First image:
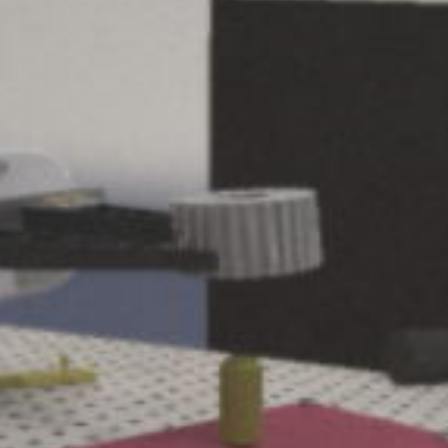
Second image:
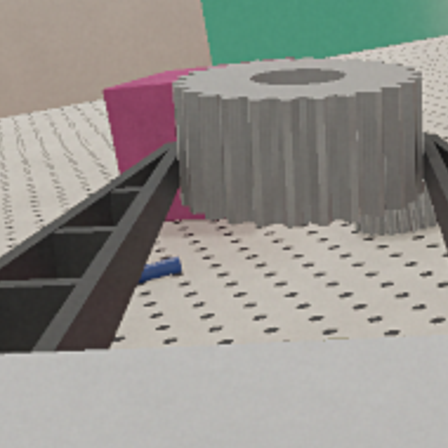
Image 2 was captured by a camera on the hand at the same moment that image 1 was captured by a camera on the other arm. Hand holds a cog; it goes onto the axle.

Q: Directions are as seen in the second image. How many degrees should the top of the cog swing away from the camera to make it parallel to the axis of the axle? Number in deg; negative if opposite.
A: +3

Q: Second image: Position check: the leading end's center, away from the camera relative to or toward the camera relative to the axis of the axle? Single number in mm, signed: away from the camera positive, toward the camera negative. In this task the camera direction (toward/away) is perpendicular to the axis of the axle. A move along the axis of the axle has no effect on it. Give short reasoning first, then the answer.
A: The second image: leading end at [303, 191], axle at [329, 347]
The first image: leading end at [250, 266], axle at [241, 358]
Let g be the gap along the axis, d the offset away from the second image's camera, and s the offset to the right in the second image
s ≈ 0.0 mm
In the second image it looks 23.5 mm out along the axis: 0.94 g + 0.35 d = 23.5
In the first image it looks 1.8 mm across the axis (right is positive): 0.78 d - 0.62 s = 1.8
Solving: g = 24.1 mm, d = 2.3 mm
So: +2.3

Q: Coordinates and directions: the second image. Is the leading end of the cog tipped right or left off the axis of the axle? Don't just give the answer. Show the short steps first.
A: Leading end at [303, 191]
10 mm back along its center line: [300, 126]
If it were straight, that would be at [292, 126]
The difference has a component of 8.0 px right
At about 6.75 px/mm, that's 8.0 / 6.75 = 1.2 mm
Its top leans asin(1.2 / 10) = 7° that way, so its leading end points left
So: Left
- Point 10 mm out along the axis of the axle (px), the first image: [242, 320]
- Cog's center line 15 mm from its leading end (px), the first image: [244, 206]
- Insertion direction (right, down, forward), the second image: [0.15, 0.97, 0.18]
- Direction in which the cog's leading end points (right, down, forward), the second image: [0.03, 0.97, 0.23]
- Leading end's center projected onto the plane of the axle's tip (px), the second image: [328, 342]
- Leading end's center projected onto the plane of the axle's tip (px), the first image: [248, 359]
